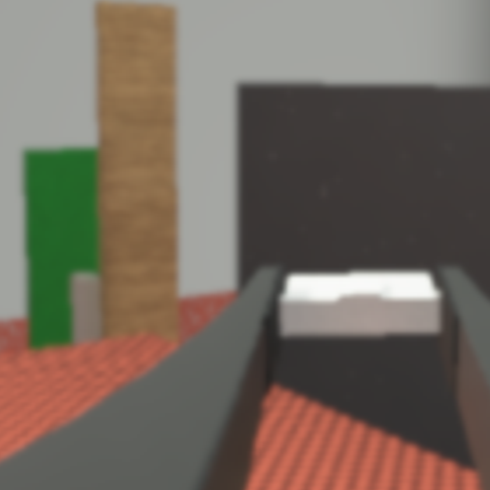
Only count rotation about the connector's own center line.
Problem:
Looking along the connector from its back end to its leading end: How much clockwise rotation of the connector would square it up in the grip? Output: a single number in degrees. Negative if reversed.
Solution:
1
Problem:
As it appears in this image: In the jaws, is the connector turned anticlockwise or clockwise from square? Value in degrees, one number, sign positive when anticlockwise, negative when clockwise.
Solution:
1
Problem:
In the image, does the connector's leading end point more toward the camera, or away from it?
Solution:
Away
